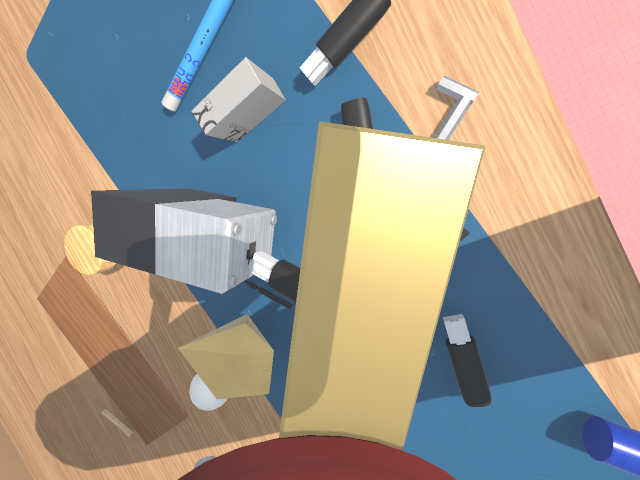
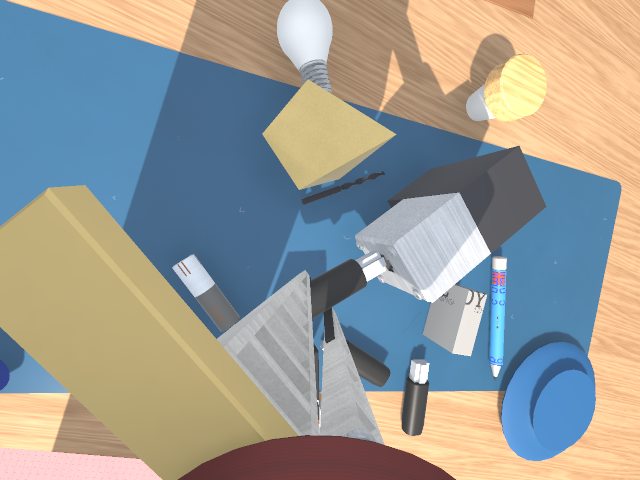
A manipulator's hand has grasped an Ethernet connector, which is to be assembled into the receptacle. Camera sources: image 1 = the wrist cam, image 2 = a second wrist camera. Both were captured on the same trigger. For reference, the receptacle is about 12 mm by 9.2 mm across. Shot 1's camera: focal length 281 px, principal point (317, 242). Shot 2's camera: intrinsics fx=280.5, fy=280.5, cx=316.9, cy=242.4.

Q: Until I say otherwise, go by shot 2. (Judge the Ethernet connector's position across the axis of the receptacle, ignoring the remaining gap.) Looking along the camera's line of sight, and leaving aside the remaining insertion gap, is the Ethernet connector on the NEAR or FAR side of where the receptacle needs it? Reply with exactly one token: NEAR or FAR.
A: NEAR
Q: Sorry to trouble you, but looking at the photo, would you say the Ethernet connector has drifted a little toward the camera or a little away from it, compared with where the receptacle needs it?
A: toward
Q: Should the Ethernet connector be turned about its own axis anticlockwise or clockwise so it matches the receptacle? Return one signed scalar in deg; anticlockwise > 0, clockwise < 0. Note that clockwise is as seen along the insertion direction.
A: 0
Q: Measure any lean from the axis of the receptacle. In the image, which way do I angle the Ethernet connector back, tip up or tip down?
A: Tip up
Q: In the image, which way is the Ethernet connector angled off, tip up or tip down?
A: Tip down
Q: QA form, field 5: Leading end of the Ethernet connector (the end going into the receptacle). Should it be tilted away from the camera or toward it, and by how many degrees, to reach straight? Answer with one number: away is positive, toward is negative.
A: -12°
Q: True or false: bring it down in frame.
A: True
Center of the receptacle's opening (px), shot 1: (252, 252)
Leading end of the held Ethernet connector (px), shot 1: (255, 261)
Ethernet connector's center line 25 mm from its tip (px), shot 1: (291, 281)
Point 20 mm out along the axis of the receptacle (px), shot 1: (284, 260)
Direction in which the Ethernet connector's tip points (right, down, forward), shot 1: [-0.85, -0.41, 0.33]
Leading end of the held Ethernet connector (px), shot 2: (379, 260)
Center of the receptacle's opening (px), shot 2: (386, 263)
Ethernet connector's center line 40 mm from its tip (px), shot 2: (319, 294)
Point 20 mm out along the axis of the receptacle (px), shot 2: (358, 284)
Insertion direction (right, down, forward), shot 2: [0.80, -0.58, 0.16]
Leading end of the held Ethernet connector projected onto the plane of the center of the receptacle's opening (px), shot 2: (383, 257)
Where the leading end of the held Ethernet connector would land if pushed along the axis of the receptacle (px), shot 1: (250, 260)
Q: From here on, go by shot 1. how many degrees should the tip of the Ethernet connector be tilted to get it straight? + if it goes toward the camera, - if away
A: +3°
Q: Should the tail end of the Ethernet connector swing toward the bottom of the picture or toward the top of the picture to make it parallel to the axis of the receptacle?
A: Up
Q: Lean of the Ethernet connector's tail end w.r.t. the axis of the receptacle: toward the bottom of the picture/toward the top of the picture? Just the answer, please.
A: Down
